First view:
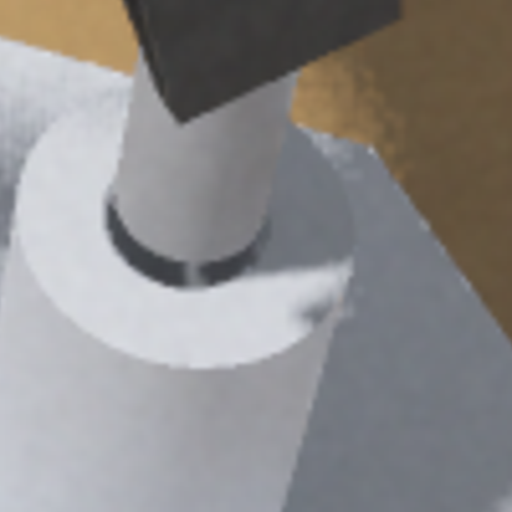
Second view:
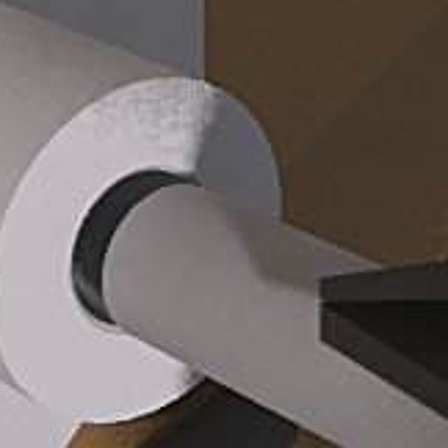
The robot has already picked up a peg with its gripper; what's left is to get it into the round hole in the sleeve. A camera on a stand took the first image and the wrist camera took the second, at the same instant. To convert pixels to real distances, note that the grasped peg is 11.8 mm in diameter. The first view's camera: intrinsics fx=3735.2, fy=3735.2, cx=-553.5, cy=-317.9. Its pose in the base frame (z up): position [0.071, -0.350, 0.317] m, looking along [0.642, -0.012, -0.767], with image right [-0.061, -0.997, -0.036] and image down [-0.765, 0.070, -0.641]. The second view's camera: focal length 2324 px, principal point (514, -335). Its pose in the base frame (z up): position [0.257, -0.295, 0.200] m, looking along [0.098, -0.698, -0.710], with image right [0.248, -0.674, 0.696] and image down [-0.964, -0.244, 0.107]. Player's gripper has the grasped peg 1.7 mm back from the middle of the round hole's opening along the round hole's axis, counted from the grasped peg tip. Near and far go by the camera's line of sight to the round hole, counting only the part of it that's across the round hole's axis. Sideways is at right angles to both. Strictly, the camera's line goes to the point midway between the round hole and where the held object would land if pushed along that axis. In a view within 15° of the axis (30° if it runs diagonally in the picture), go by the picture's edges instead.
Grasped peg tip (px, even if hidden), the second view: (156, 255)
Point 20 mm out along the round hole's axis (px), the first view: (215, 79)
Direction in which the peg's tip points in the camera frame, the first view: [0.04, 0.64, 0.76]
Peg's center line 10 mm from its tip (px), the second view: (238, 294)
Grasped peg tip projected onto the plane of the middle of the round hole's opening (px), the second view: (143, 249)
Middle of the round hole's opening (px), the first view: (184, 219)
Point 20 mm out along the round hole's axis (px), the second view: (310, 331)
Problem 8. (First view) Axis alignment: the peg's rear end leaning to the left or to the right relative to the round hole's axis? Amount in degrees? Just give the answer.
0°
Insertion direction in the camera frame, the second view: [-0.70, -0.11, 0.71]
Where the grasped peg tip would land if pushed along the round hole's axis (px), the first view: (184, 219)
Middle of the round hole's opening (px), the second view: (143, 249)
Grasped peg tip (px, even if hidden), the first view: (187, 208)
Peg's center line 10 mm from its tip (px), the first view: (202, 138)
